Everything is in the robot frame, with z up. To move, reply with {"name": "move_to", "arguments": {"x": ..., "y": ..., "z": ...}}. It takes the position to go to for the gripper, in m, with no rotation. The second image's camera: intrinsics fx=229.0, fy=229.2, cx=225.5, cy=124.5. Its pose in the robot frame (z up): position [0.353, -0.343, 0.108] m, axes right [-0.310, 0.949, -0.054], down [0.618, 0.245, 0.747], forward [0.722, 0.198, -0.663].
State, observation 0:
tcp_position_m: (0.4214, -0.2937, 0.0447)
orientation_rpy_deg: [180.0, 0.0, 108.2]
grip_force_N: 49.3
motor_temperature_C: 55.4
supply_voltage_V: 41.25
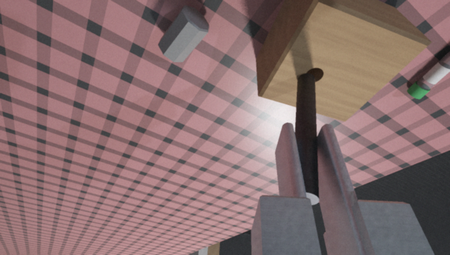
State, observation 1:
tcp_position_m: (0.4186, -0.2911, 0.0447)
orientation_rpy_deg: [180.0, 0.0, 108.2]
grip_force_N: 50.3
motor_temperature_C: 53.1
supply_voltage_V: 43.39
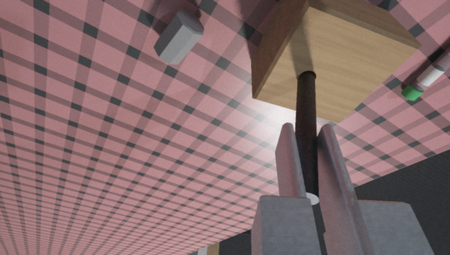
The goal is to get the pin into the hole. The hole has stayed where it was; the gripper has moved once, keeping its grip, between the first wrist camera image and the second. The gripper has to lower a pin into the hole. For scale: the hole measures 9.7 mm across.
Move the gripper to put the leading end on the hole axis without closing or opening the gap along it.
{"name": "move_to", "arguments": {"x": 0.4176, "y": -0.2910, "z": 0.0447}}
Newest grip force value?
50.3 N
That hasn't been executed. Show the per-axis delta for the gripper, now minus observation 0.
(-0.0028, 0.0026, 0.0000)
